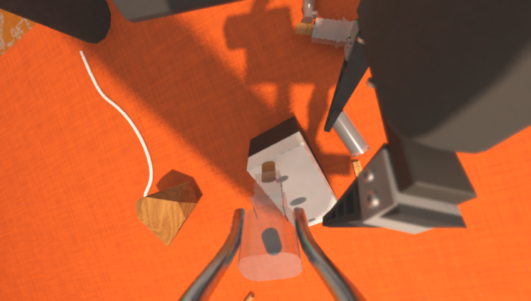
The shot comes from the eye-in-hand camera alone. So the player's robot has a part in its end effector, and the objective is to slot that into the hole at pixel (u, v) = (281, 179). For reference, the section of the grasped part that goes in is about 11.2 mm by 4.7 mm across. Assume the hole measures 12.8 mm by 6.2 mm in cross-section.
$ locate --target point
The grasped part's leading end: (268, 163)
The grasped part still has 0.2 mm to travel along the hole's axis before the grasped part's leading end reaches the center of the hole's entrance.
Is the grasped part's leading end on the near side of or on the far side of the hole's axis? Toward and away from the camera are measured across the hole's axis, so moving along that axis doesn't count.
Near side
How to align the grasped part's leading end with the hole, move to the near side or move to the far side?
Far side
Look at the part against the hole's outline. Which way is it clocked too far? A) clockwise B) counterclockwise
A
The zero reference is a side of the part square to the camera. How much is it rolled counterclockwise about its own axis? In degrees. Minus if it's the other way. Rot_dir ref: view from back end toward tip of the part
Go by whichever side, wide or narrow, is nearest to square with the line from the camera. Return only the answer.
11
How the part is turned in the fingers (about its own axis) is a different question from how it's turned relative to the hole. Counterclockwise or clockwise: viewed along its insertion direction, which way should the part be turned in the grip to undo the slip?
It should be turned clockwise in the grip.
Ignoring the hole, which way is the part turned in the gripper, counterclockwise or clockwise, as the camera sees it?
It's turned counterclockwise in the gripper.
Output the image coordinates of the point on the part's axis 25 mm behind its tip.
(268, 183)
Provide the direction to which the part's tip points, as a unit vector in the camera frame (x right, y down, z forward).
[-0.01, -0.54, 0.84]
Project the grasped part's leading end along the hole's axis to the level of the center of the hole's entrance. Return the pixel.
(268, 163)
